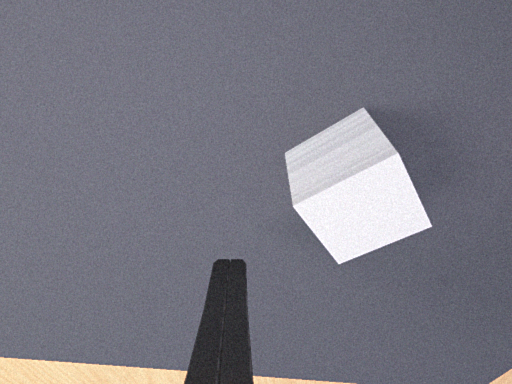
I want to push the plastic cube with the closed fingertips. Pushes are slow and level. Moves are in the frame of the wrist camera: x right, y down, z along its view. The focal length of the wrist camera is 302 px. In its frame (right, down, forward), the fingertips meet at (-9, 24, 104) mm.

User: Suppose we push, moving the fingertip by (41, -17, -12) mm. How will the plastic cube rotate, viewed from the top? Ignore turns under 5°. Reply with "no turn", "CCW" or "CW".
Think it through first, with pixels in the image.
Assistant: The push goes from (230, 262) to (362, 217).
In the image, it goes mostly right.
The center of mass is at (351, 186). Projected to the push's height, it's at (358, 202).
The push's line passes below the center of mass.
Pushing right, below the center of mass, turns it counterclockwise.
Answer: CCW
